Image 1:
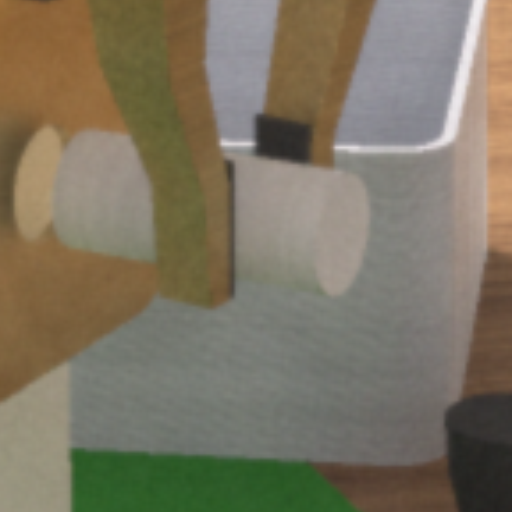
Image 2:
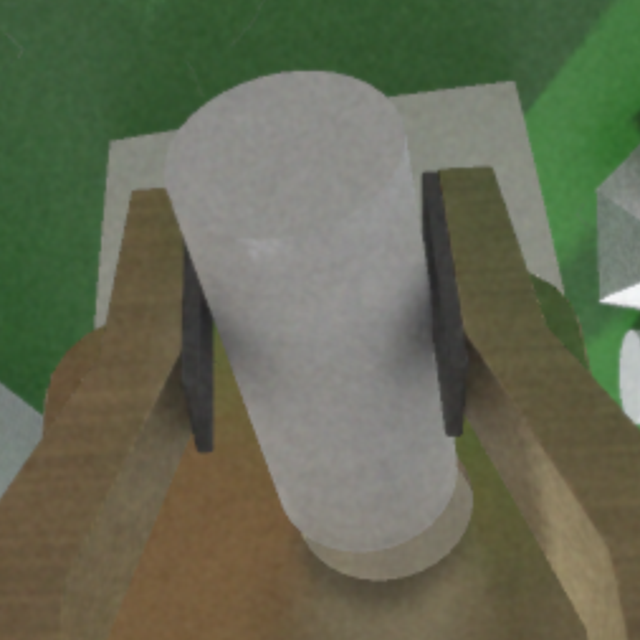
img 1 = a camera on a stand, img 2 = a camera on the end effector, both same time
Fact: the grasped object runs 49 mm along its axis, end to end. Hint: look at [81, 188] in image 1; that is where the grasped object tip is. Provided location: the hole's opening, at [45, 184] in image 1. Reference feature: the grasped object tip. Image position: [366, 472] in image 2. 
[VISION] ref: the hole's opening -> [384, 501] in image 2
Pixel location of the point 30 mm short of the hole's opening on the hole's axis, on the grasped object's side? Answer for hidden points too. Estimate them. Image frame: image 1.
[198, 212]
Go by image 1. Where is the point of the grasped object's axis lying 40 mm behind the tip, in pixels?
[291, 225]
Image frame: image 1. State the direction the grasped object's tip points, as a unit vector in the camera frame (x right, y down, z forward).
[-0.86, -0.11, 0.49]
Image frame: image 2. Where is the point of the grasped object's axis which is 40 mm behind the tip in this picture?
[303, 226]
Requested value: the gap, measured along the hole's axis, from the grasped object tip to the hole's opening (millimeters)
6.4 mm
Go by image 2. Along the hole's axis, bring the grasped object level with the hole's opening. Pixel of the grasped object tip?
[373, 502]
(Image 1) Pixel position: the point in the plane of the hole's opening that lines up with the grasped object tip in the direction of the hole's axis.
[49, 182]
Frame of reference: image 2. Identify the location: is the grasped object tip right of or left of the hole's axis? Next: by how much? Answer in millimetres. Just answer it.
left, 1.3 mm
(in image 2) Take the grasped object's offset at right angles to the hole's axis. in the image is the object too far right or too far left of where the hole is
too far left
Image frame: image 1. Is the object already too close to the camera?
No
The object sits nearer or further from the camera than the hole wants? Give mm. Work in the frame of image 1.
Further, 1.2 mm.
